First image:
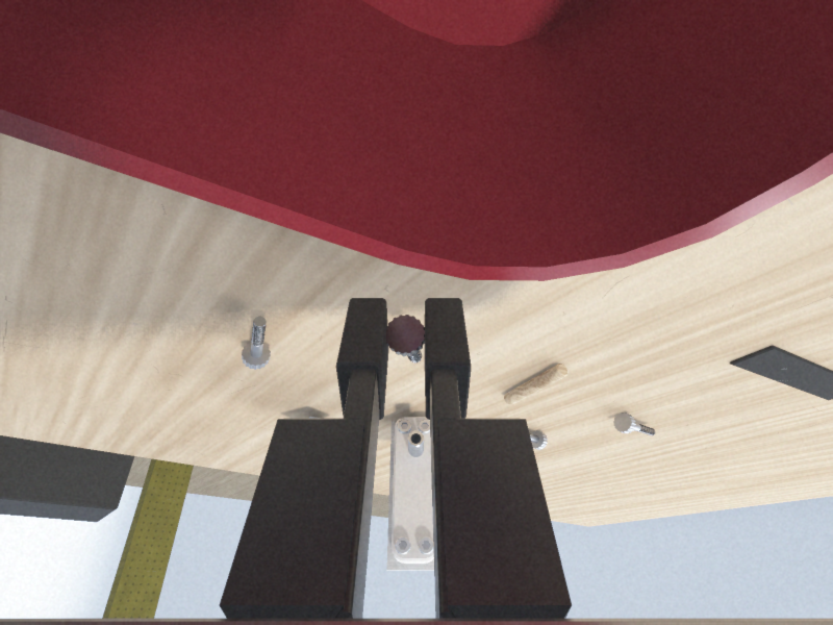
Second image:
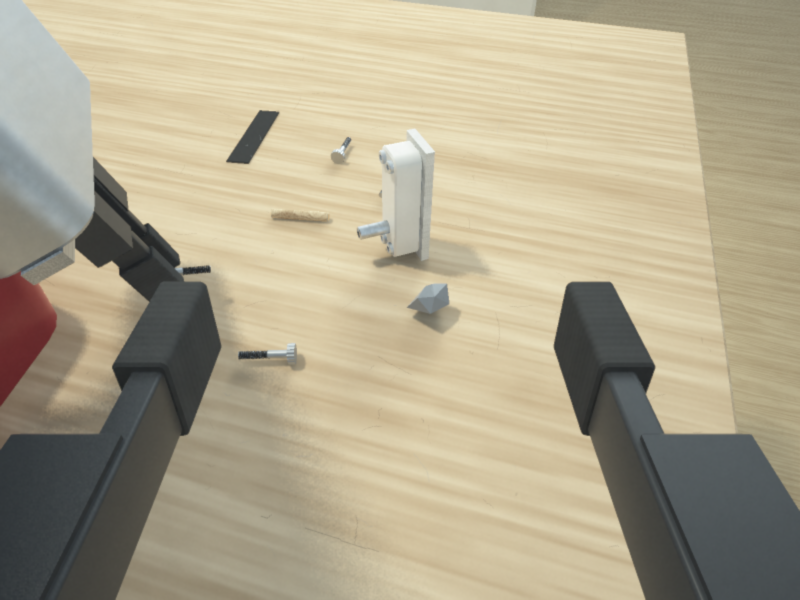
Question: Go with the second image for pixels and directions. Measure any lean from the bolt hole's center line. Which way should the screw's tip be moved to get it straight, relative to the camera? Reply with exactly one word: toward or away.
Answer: toward
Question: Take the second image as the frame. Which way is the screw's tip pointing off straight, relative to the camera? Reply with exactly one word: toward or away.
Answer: away
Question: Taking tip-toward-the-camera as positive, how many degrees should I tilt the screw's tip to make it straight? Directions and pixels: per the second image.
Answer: 14 degrees
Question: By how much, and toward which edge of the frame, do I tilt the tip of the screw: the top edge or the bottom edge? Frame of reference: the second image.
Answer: 8° toward the top edge
